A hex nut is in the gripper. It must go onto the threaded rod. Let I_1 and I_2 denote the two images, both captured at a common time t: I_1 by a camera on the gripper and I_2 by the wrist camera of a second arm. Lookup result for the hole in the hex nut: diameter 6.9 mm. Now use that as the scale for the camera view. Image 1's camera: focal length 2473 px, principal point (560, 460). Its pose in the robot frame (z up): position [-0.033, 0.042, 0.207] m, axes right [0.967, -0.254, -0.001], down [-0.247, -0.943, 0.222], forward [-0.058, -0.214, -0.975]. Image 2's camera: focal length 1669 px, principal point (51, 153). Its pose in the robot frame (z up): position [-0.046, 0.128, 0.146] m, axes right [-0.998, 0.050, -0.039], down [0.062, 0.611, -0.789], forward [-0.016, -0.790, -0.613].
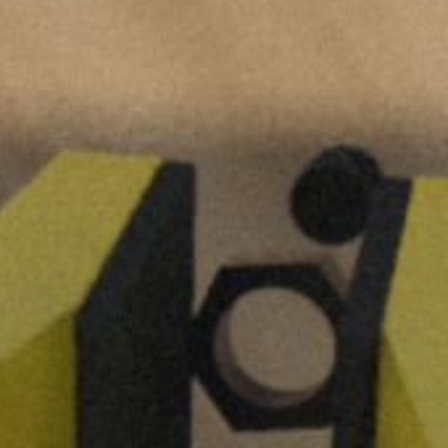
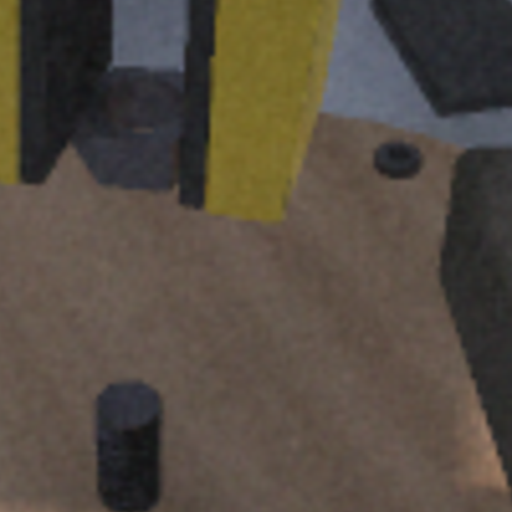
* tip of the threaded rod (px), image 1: (330, 204)
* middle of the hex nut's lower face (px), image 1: (287, 333)
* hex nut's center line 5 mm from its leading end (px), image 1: (274, 347)
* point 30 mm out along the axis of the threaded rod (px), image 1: (281, 268)
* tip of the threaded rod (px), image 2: (128, 402)
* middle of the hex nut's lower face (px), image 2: (141, 154)
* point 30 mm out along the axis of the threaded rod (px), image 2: (124, 127)
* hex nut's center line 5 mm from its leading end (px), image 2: (142, 104)
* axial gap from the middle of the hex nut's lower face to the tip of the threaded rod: 0.0239 m
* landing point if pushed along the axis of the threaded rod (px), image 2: (142, 365)
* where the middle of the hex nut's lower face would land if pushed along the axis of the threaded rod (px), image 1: (325, 273)
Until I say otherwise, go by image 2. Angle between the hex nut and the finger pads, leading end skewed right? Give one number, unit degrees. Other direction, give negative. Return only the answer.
-2
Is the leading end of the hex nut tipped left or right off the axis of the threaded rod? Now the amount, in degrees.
2° left
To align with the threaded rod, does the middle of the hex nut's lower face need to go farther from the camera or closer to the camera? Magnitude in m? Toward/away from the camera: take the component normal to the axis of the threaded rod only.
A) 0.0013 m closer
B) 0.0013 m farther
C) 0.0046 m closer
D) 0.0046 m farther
C
